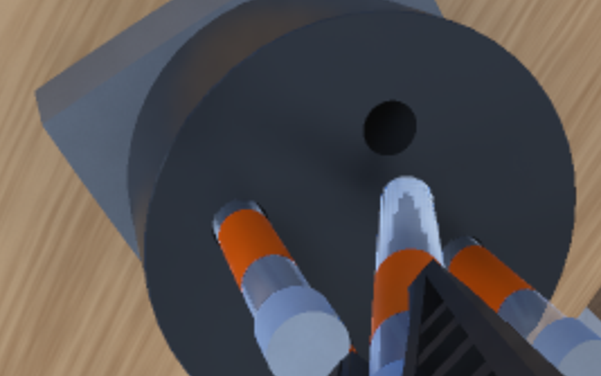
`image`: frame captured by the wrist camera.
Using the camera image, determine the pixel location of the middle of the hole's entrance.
x=390, y=128
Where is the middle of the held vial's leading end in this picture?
x=406, y=201
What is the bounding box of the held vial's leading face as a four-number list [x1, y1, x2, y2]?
[382, 178, 430, 223]
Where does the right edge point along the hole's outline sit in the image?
x=416, y=125
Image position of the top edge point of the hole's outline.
x=390, y=100
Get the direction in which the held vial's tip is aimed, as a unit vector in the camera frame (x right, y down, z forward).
[-0.03, -0.27, 0.96]
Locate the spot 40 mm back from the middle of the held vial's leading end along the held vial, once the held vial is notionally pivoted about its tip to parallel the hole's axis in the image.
x=493, y=278
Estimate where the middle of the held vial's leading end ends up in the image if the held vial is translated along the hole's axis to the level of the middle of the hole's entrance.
x=388, y=185
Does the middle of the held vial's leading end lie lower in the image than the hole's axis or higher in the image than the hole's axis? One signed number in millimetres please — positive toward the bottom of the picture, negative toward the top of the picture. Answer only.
13
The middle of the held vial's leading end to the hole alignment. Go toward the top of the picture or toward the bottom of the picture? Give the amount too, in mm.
up, 13 mm
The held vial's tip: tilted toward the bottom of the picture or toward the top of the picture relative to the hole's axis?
down
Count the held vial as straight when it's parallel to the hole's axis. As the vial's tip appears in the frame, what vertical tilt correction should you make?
Tip tilted up
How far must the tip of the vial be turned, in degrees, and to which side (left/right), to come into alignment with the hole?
20 degrees, left
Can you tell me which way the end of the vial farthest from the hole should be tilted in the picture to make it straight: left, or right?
Right
